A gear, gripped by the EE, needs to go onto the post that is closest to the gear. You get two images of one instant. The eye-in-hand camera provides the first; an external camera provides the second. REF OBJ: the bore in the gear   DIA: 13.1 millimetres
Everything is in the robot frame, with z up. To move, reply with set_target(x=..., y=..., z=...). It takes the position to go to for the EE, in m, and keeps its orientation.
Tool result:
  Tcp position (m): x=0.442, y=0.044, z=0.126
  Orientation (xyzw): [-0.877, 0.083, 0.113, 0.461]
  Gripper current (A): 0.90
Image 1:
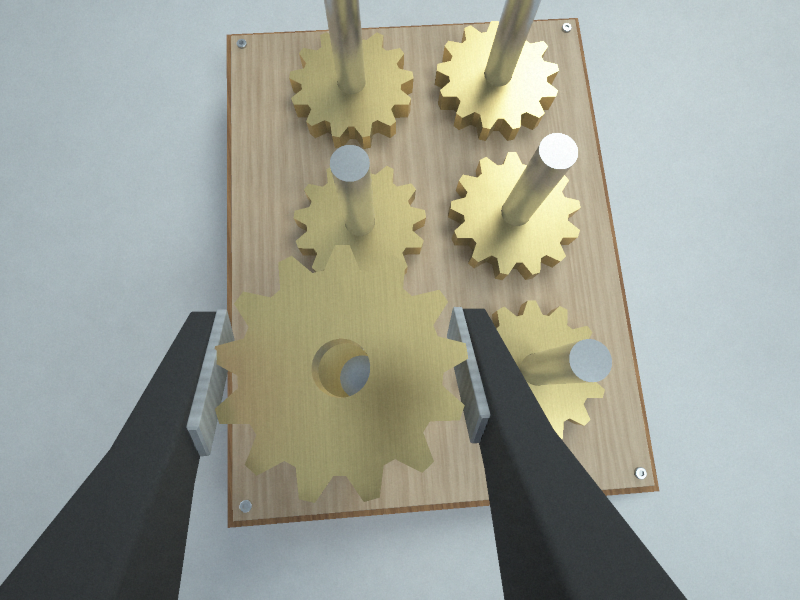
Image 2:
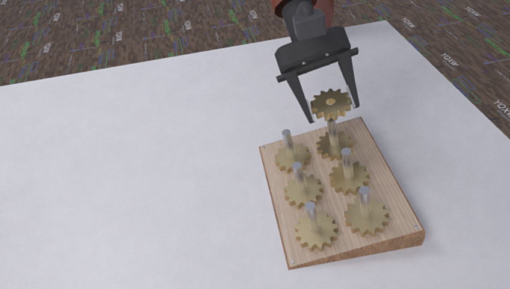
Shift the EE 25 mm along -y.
set_target(x=0.442, y=0.019, z=0.126)

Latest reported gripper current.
0.90 A
